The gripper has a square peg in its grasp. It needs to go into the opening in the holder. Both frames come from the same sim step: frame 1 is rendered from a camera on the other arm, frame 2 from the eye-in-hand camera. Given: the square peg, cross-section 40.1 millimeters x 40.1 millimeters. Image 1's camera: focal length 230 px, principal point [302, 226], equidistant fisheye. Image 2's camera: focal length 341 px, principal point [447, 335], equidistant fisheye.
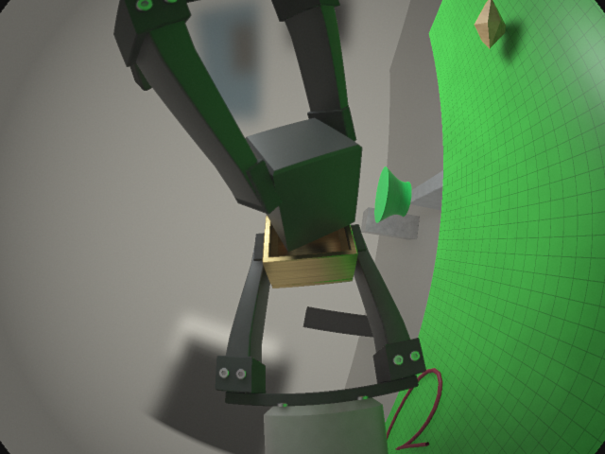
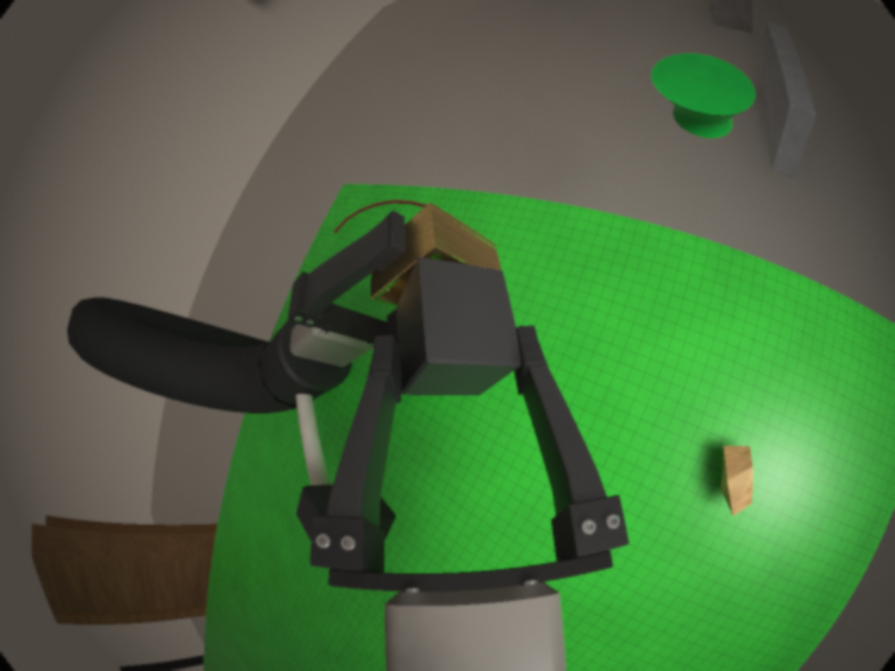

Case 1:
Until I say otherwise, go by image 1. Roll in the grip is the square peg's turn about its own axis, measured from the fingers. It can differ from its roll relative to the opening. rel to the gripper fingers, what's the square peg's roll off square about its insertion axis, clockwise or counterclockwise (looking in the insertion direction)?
clockwise
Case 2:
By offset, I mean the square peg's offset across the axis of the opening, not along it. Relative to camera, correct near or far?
Near
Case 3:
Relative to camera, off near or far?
Far
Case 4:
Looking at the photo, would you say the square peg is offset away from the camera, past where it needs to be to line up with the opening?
Yes
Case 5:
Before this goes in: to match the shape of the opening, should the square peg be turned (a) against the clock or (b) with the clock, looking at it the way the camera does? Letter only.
b
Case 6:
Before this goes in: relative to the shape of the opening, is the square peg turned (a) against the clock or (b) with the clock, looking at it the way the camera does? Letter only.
a
